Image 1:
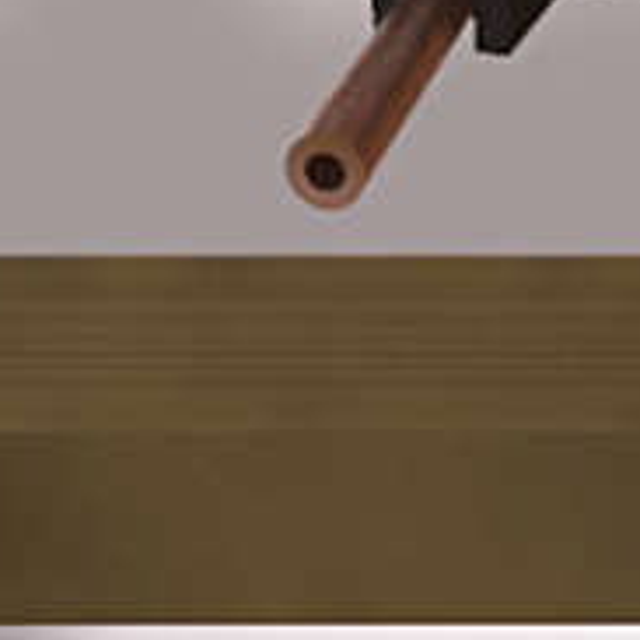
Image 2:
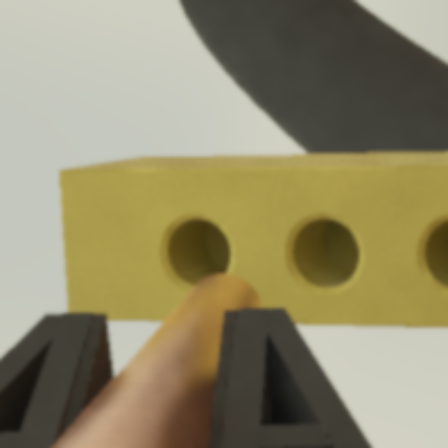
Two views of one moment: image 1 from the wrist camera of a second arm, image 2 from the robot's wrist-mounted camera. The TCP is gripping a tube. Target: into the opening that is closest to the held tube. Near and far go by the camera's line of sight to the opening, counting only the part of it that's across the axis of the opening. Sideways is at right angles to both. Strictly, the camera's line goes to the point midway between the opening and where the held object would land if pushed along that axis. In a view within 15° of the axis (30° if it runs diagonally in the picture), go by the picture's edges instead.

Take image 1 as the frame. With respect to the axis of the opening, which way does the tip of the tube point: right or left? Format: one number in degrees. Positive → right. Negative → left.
-17
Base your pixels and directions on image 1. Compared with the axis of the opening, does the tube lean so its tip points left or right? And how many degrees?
Left, 17°
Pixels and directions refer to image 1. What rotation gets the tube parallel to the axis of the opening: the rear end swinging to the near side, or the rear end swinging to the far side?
Near side
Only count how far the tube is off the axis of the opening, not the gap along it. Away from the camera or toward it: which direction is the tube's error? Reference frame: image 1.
Toward the camera.
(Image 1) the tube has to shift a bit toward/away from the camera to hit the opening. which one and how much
away, 2.9 mm
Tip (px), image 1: (324, 172)
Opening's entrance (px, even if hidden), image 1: (365, 339)
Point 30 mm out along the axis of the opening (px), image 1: (359, 167)
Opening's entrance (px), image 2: (324, 254)
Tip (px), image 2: (223, 312)
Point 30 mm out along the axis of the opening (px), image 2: (232, 295)
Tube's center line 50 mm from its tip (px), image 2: (164, 410)
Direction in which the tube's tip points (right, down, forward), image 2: [-0.03, -0.10, 0.99]
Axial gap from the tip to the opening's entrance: 24.0 mm
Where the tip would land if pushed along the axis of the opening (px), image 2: (297, 277)
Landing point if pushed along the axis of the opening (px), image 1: (325, 312)
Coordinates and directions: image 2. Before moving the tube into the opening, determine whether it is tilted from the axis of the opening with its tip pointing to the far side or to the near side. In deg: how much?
Far side, 17°
